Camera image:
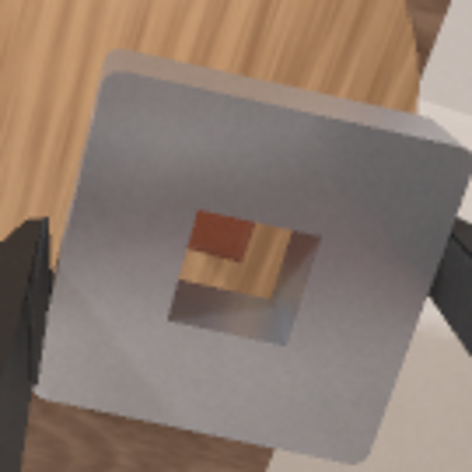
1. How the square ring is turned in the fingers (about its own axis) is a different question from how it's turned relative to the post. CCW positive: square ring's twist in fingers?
-15°
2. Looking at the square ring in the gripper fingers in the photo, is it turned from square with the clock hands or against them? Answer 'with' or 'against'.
with
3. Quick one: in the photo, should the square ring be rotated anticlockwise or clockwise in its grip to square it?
It should be rotated anticlockwise in its grip.
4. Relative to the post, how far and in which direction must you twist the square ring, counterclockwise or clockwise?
Twist it 3° clockwise.
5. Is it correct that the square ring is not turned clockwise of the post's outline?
Yes
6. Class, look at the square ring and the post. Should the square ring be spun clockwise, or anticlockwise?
clockwise
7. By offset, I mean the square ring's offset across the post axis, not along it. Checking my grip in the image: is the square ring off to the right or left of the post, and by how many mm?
Right, 2.0 mm
